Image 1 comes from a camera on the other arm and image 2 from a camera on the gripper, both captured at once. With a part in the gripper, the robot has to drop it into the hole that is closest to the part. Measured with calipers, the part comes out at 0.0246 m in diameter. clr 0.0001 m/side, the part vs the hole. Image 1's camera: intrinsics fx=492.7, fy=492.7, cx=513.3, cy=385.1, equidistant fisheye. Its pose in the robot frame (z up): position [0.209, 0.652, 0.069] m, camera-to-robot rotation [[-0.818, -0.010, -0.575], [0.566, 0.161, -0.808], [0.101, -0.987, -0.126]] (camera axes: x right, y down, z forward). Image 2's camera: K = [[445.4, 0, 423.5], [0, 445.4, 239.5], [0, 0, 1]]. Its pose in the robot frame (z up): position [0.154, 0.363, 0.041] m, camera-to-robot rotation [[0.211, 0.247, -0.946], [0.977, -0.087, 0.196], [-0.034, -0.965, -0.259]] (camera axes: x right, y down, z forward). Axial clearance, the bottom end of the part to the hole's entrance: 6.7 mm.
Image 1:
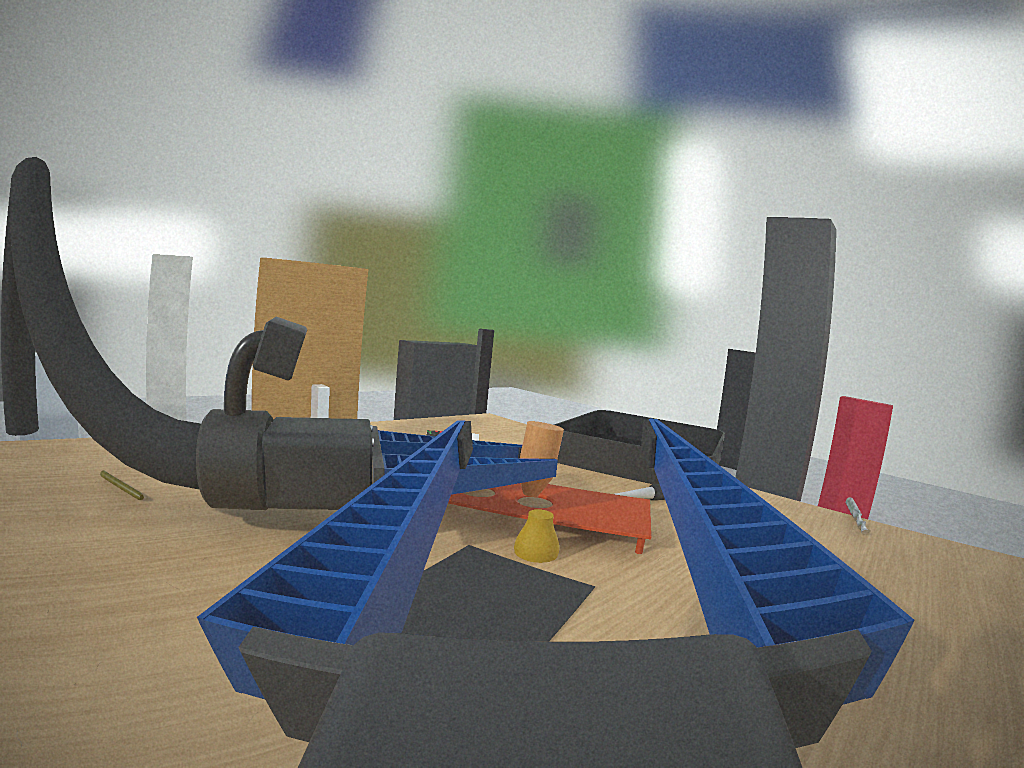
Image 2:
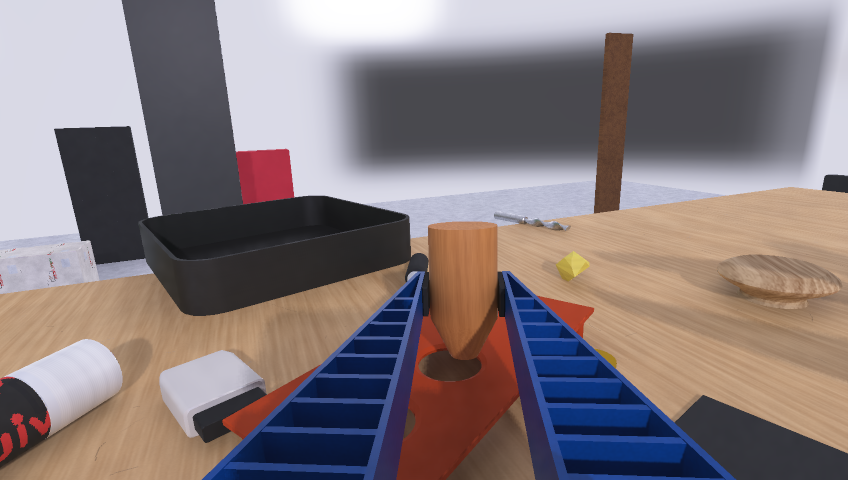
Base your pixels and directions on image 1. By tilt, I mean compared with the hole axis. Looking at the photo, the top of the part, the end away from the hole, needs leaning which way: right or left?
left

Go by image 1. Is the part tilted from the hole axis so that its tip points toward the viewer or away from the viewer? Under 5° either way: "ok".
ok

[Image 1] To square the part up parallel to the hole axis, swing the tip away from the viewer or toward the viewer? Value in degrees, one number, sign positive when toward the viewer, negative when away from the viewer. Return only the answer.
-3

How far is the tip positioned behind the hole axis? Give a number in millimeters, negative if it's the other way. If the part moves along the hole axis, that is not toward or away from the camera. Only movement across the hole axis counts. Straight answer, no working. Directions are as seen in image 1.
-7.7

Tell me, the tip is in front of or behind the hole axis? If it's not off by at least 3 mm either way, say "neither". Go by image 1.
In front

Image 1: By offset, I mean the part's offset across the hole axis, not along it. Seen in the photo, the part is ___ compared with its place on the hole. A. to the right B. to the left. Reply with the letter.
B

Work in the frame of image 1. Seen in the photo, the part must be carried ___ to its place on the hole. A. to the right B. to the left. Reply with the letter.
A

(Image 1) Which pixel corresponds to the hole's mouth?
[535, 500]

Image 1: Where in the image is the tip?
[530, 494]

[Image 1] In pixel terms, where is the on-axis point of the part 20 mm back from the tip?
[536, 466]

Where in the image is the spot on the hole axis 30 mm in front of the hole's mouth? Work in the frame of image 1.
[540, 459]

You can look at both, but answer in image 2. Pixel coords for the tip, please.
[464, 354]

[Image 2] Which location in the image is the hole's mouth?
[449, 361]

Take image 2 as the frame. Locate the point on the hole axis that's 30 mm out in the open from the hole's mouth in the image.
[448, 289]

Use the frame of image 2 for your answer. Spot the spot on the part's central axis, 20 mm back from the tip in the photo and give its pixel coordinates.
[463, 302]

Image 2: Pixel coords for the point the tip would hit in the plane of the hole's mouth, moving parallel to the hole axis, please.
[464, 370]

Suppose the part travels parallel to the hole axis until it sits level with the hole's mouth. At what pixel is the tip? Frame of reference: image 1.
[529, 503]

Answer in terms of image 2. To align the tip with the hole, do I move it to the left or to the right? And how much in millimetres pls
5.6 mm left

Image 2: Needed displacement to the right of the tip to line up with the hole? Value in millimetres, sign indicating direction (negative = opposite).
-5.6

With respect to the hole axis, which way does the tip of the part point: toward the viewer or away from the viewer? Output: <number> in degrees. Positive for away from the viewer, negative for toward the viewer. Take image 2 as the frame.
-6
